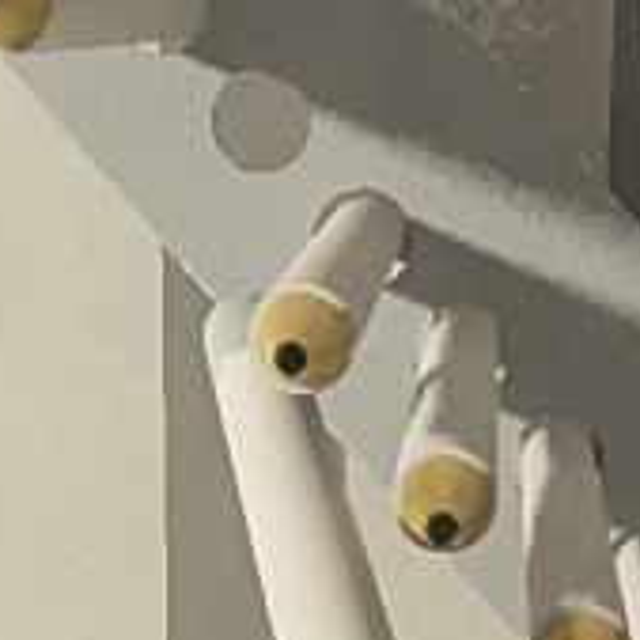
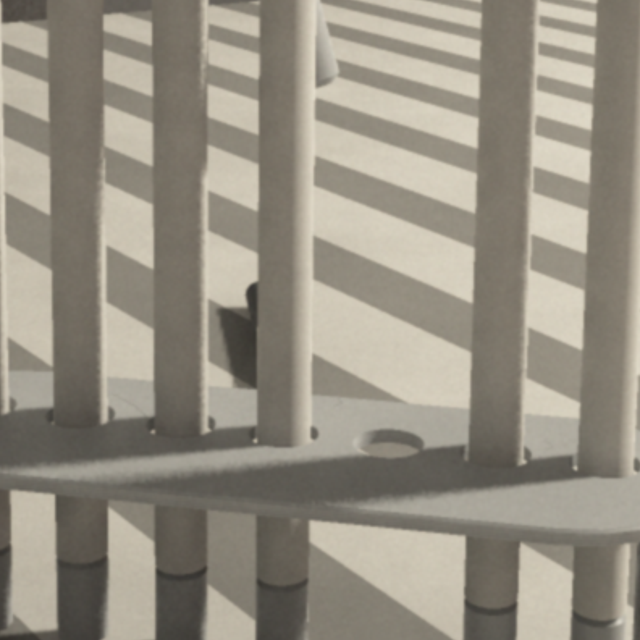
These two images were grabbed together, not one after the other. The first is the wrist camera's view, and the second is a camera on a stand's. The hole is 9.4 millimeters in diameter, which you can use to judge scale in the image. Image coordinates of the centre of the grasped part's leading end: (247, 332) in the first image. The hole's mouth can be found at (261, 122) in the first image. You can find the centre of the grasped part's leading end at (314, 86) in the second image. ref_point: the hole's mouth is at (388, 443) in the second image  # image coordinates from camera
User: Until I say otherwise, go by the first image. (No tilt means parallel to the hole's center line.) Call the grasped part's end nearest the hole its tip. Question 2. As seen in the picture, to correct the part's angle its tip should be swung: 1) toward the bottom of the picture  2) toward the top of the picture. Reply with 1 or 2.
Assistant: 1
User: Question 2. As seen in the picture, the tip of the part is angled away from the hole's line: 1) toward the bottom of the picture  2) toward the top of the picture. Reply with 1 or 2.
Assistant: 2
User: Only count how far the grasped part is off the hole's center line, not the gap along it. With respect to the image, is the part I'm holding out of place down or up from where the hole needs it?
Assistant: down
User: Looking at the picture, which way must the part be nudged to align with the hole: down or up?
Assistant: Up
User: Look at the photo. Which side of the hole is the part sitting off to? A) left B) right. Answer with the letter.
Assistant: B
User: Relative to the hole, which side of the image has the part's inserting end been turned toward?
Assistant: Left
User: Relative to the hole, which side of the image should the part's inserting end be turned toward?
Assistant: Right
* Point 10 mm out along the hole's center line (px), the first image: (252, 126)
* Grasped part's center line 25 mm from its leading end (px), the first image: (280, 448)
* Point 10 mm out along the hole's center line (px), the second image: (390, 370)
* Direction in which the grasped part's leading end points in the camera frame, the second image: [0.26, 0.96, 0.11]
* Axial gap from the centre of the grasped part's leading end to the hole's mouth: 46 mm
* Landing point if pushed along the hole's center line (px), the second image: (310, 412)
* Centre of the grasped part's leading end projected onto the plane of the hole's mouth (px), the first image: (289, 278)
